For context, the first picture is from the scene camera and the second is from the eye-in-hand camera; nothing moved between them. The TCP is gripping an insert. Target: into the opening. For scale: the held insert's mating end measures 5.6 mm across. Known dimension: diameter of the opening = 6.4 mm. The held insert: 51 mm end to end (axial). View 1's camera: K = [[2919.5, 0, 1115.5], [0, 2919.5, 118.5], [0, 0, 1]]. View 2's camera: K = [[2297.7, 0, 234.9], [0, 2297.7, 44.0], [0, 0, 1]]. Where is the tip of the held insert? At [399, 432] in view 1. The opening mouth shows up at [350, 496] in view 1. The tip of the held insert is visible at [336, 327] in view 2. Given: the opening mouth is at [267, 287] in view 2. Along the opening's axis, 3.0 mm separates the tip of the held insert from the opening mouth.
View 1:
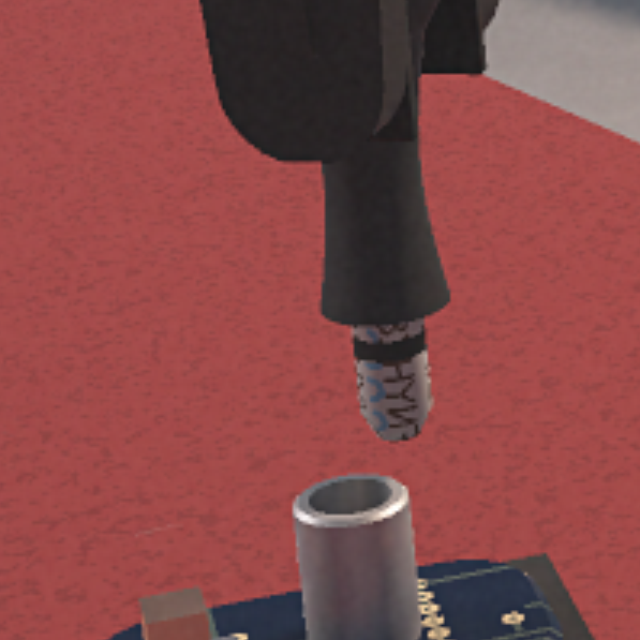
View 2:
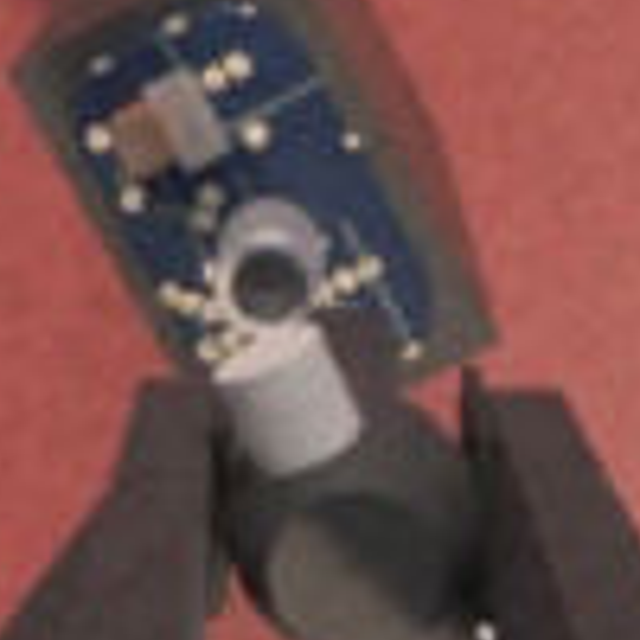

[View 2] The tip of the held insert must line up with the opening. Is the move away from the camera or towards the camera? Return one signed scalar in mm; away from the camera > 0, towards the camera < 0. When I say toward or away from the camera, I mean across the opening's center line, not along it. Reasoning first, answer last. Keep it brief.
View 2: tip at [336, 327], opening at [267, 287]
View 1: tip at [399, 432], opening at [350, 496]
Let g be the gap along the axis, d the offset away from view 2's camera, and s the offset to the right in view 2
s ≈ 5.5 mm
In view 2 it looks 2.8 mm out along the axis: 0.26 g + 0.96 d - 0.05 s = 2.8
In view 1 it looks 4.5 mm out along the axis: 0.9 g - 0.16 d + 0.4 s = 4.5
Solving: g = 3.0 mm, d = 2.4 mm
=> -2.4
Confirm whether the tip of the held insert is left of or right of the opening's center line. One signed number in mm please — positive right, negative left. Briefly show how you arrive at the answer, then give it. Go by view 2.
Tip at [336, 327], opening at [267, 287]
Gap along the axis ≈ 3.0 mm
Pushed straight in, it lands at [335, 317]
Its miss has a component of 68.0 px right
Scale that way ≈ 12.43 px/mm
Offset = 68.0 / 12.43 = 5.5 mm
=> 5.5
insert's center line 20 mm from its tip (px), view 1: [374, 196]
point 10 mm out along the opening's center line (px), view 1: [337, 379]
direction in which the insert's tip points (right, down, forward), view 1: [0.02, 0.95, 0.32]
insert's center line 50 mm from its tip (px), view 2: [356, 566]
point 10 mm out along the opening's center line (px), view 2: [265, 322]
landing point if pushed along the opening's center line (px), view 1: [402, 466]
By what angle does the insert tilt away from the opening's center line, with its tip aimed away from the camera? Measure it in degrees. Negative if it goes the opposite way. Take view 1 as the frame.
-1
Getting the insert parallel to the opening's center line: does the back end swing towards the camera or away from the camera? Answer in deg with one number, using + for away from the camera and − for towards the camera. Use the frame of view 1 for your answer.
-1
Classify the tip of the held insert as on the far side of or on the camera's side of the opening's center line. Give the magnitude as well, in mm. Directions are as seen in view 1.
far side, 4.3 mm
